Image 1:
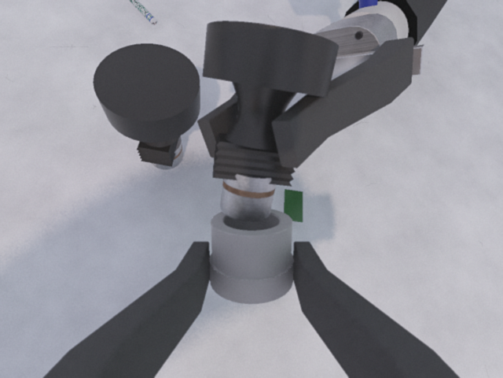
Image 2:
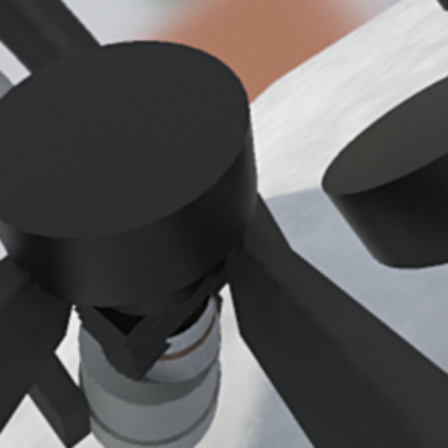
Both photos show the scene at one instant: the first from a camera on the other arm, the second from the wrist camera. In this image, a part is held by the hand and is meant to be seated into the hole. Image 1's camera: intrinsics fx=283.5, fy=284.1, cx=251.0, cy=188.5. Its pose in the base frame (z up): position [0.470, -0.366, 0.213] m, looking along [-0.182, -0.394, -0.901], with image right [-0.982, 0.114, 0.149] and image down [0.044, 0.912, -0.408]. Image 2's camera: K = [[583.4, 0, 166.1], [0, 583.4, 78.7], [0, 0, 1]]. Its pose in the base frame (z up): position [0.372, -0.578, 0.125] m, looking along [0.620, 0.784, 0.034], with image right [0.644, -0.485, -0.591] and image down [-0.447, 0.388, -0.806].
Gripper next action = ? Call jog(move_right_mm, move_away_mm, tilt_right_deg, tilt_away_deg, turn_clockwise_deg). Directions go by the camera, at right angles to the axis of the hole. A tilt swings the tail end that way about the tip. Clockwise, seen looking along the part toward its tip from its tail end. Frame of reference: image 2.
jog(-7.2, 3.0, 11, 1, 0)
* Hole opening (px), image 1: (251, 219)
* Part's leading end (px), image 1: (245, 210)
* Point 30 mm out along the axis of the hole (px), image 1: (251, 162)
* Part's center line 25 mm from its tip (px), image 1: (252, 166)
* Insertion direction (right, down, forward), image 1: [0.00, 0.97, 0.25]
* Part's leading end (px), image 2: (174, 336)
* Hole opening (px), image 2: (149, 331)
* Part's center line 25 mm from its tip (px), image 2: (159, 287)
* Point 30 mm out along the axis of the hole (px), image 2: (149, 269)
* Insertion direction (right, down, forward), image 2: [-0.02, 0.80, 0.60]
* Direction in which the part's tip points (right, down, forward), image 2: [0.17, 0.78, 0.60]
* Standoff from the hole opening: 2.6 mm
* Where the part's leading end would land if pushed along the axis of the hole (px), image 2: (174, 341)
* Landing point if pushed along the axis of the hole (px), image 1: (245, 214)

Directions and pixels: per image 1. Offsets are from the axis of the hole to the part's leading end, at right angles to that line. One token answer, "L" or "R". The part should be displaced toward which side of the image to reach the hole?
R

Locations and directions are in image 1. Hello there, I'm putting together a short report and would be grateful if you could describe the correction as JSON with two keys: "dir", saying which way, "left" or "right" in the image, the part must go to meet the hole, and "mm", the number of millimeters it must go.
{"dir": "right", "mm": 3.6}
